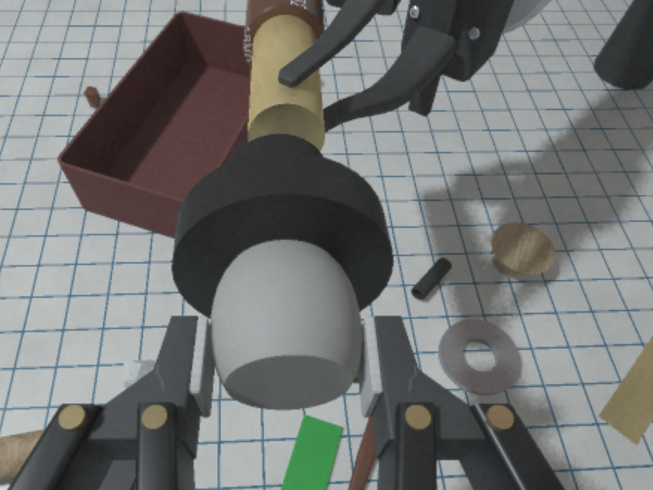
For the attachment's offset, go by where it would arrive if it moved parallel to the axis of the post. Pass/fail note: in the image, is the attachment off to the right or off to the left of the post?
Off to the left
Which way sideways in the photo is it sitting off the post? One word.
left
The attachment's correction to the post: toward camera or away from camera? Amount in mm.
Toward camera, 1 mm.
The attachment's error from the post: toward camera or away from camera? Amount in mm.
Away from camera, 1 mm.
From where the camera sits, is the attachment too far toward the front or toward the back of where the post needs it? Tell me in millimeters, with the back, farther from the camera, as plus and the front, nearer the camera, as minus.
+1 mm
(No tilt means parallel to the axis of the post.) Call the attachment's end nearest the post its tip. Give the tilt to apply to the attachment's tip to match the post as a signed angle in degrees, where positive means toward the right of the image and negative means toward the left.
+1.9°
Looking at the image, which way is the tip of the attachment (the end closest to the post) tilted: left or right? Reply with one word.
left
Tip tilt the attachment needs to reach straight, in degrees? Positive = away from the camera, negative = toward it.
-1.9°
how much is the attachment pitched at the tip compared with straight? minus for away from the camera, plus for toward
-1.9°
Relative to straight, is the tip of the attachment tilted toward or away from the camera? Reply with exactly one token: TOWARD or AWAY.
AWAY
